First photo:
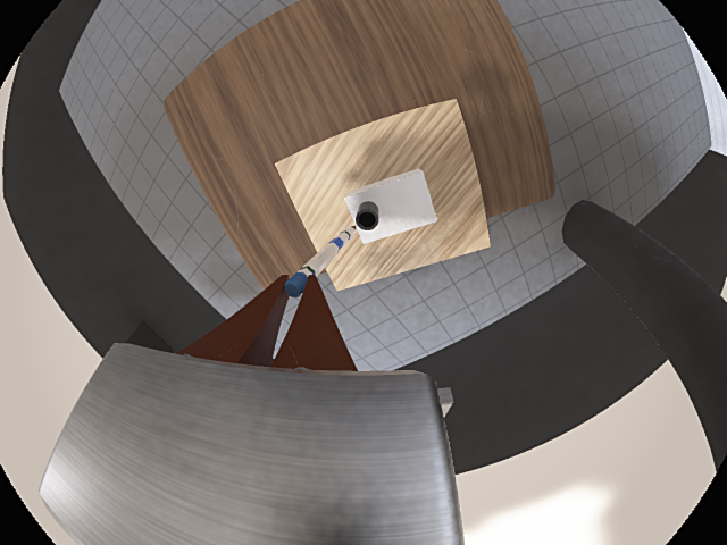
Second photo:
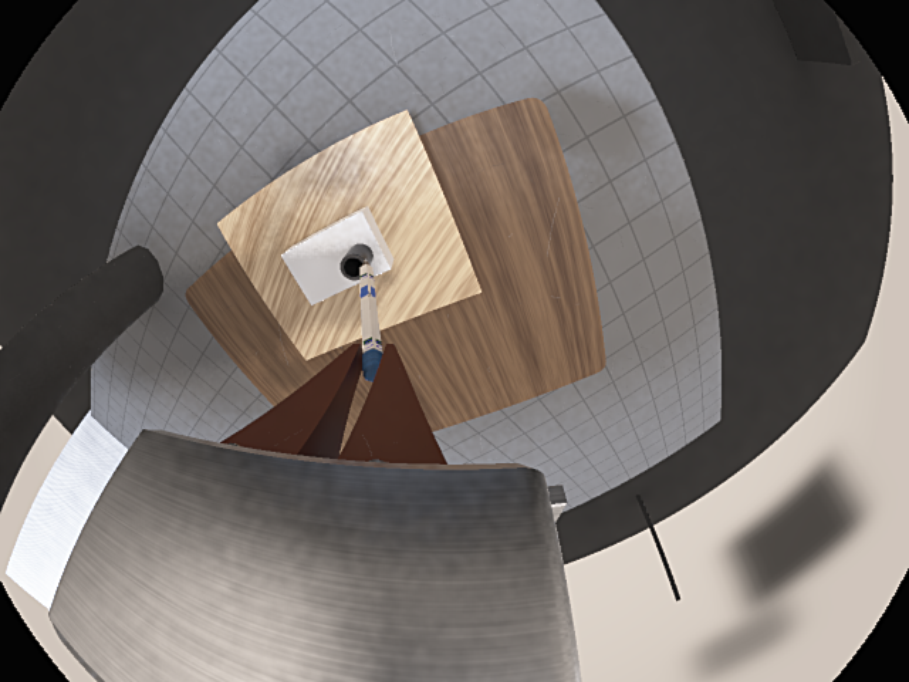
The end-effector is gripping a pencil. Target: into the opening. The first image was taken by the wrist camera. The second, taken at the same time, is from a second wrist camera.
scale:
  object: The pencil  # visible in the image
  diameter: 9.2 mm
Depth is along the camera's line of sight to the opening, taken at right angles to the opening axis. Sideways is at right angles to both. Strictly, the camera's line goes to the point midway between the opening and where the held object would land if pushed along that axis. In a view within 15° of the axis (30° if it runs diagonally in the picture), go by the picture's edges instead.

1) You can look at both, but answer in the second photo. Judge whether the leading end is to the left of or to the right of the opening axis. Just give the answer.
right
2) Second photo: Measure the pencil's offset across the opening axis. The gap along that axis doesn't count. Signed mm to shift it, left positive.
4.8 mm
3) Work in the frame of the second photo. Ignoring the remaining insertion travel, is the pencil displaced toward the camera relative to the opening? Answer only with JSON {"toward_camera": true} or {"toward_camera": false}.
{"toward_camera": true}
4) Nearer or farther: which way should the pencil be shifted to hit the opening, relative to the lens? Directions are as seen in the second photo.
Farther
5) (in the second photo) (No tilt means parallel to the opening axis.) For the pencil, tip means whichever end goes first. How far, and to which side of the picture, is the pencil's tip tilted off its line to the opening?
12° to the left
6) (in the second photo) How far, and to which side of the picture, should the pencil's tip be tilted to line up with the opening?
12° to the right
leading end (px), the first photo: (355, 225)
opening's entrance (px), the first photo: (367, 220)
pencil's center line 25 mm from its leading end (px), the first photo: (347, 234)
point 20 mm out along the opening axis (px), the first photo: (366, 228)
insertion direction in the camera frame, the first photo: [0.06, -0.53, 0.85]
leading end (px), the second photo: (365, 260)
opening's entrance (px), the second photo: (353, 267)
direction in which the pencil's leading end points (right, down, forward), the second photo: [-0.25, -0.61, 0.75]
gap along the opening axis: 0.7 mm
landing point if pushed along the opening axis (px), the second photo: (366, 259)
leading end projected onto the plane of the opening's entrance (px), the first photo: (356, 225)
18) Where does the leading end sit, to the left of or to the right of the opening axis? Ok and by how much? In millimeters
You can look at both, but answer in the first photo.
left, 8.5 mm
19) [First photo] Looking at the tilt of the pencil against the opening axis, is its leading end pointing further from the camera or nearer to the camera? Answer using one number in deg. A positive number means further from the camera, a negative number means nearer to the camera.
3
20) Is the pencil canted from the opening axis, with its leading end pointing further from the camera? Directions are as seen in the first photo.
yes
